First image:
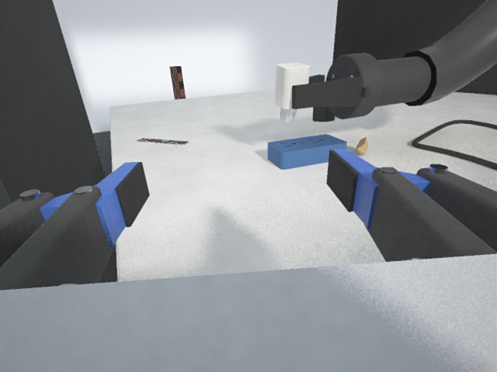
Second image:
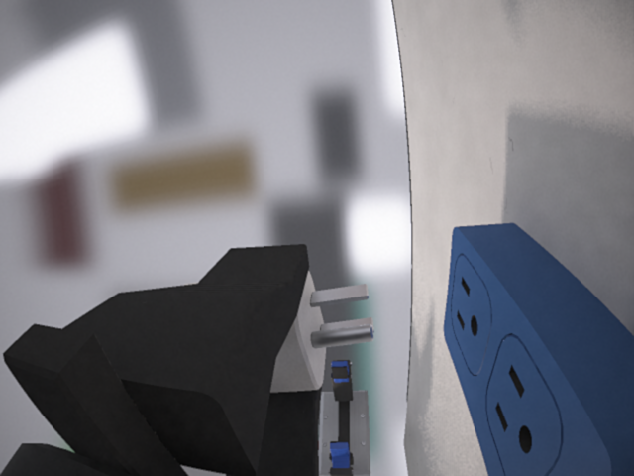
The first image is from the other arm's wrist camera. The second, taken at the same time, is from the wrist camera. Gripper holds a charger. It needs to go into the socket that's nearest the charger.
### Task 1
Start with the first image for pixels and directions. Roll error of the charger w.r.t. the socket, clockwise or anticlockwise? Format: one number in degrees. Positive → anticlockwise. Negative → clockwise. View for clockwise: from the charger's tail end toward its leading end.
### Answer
0.0
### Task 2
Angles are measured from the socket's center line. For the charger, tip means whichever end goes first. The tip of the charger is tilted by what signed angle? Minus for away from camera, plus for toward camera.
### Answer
-6.0°
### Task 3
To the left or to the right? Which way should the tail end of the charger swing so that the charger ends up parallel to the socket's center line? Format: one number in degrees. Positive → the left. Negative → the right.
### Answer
+2.4
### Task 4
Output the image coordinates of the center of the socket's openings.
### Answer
[289, 144]
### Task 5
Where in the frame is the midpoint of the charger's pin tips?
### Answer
[289, 120]
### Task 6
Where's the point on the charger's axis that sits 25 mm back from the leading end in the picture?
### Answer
[290, 98]
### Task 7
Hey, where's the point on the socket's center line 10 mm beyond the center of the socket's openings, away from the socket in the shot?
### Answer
[289, 136]
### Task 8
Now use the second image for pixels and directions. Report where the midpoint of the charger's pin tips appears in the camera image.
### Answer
[371, 319]
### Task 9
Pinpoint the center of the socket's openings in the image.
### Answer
[468, 313]
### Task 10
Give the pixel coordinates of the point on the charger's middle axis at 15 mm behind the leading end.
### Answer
[320, 326]
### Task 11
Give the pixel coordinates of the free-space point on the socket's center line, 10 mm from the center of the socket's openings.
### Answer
[435, 317]
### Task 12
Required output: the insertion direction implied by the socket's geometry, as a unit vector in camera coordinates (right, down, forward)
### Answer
[0.99, -0.07, -0.10]
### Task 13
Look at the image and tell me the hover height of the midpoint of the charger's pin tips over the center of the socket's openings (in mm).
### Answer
28.7
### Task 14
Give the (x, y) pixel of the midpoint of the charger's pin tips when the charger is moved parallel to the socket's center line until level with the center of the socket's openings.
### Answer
[468, 310]
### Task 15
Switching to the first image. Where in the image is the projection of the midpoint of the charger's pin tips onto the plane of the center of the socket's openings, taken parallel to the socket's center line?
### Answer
[288, 144]
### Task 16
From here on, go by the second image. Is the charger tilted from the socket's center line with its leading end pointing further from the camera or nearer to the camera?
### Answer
nearer
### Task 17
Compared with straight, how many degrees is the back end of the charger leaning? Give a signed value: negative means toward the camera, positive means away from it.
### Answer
+4.4°
